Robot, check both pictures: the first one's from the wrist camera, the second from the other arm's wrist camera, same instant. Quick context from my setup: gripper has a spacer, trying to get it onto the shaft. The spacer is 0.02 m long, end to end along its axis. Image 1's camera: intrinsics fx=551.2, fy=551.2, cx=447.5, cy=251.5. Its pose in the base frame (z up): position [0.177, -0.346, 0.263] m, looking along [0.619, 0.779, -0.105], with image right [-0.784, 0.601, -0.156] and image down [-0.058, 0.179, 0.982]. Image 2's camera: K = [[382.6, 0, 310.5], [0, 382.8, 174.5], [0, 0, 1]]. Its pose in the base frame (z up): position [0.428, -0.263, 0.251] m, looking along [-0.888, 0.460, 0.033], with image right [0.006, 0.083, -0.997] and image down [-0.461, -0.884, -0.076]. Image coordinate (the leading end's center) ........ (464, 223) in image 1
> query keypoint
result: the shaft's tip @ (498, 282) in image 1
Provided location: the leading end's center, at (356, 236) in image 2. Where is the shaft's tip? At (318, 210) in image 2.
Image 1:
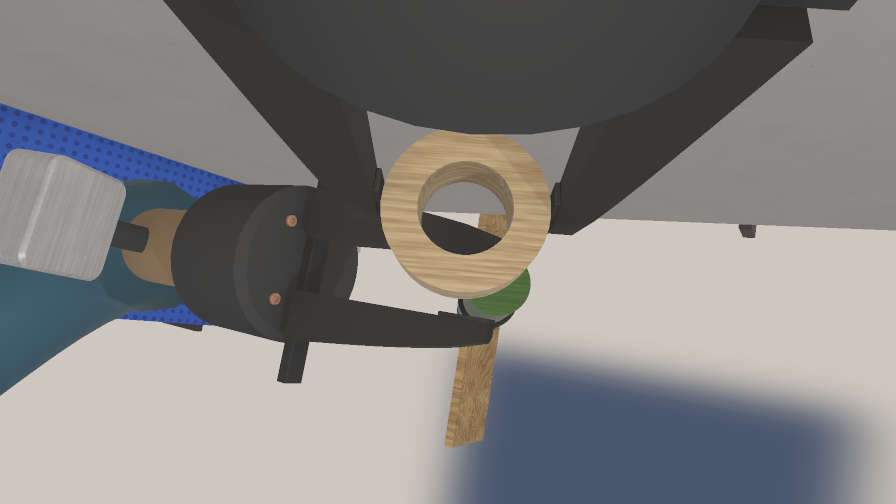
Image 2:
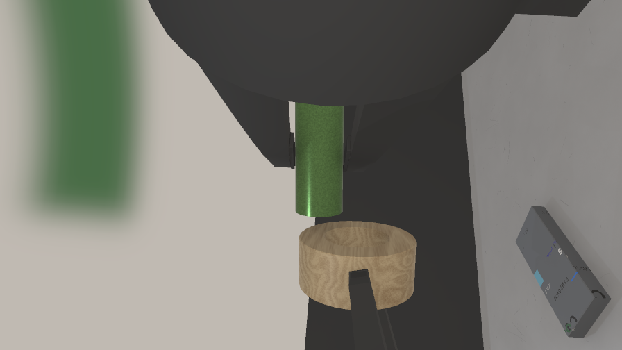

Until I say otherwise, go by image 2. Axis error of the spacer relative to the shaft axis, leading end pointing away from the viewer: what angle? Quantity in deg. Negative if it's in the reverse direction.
0
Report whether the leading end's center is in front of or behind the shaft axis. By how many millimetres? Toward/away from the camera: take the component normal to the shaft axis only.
in front, 13 mm
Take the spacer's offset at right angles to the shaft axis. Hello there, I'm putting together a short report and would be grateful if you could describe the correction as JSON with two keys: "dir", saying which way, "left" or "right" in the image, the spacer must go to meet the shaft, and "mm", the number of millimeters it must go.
{"dir": "left", "mm": 16}
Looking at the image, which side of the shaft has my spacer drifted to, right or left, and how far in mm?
Right, 16 mm
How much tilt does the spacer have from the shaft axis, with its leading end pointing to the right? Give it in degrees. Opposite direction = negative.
0
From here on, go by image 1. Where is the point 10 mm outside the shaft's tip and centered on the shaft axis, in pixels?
(500, 278)
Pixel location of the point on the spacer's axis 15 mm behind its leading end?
(465, 211)
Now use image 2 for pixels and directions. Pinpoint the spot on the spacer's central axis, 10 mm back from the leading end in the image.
(356, 259)
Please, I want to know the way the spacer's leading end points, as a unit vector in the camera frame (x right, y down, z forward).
[0.00, -0.99, -0.15]
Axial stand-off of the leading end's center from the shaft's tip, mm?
7 mm
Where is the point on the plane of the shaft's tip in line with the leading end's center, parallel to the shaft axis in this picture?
(356, 219)
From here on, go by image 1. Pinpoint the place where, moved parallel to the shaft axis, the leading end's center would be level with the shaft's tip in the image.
(463, 228)
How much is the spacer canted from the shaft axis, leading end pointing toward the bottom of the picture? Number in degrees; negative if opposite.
0
